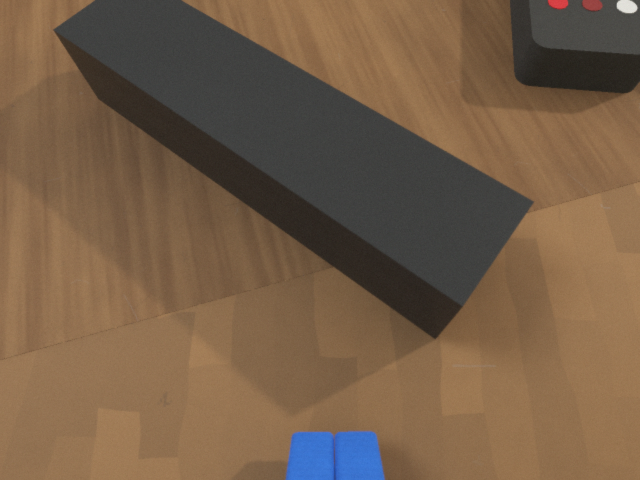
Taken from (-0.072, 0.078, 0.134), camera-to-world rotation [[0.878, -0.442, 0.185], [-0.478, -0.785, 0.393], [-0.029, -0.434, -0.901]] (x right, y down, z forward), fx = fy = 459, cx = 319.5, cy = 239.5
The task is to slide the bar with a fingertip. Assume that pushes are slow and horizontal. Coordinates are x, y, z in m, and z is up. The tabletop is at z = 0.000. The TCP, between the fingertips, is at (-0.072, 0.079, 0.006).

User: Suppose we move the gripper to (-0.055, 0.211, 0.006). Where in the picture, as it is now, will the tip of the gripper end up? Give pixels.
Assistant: (199, 88)

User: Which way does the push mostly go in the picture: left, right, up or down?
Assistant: up

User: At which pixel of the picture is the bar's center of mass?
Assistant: (270, 139)

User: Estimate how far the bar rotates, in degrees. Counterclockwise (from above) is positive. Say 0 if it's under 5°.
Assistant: -11
